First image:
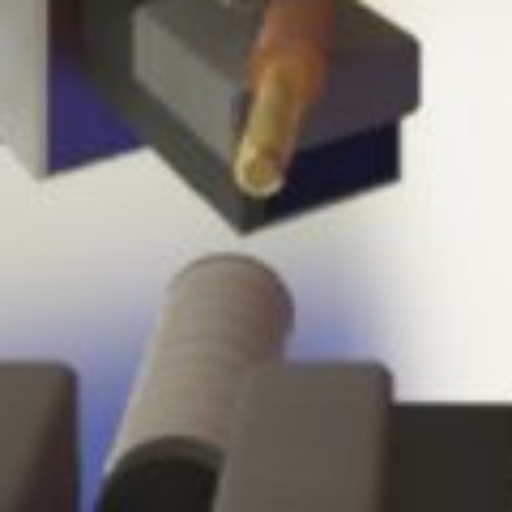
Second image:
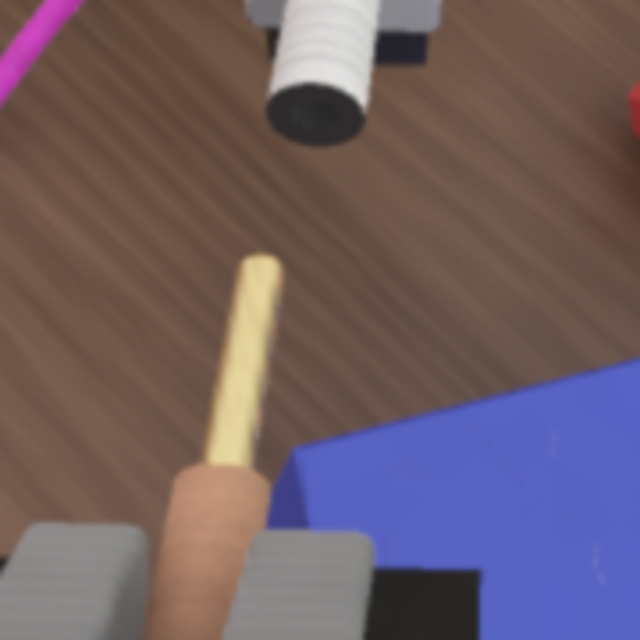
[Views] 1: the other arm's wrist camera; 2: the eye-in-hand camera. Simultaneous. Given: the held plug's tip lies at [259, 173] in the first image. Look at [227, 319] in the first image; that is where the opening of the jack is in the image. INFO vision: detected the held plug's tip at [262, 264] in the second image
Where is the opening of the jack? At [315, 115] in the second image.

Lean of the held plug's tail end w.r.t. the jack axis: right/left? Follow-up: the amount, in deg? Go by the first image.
0°
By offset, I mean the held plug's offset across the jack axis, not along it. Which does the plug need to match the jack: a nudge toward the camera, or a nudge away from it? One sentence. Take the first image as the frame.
It needs a nudge away from the camera.
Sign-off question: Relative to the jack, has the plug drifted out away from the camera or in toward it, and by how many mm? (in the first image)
In toward the camera, 2 mm
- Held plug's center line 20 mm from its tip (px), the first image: [289, 65]
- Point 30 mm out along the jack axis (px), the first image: [281, 120]
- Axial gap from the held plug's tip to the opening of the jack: 1.6 cm
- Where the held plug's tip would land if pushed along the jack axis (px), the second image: [289, 114]
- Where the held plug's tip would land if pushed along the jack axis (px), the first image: [228, 285]
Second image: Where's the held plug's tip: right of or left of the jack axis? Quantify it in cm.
0.2 cm left
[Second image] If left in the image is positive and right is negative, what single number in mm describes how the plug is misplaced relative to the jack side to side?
+2 mm
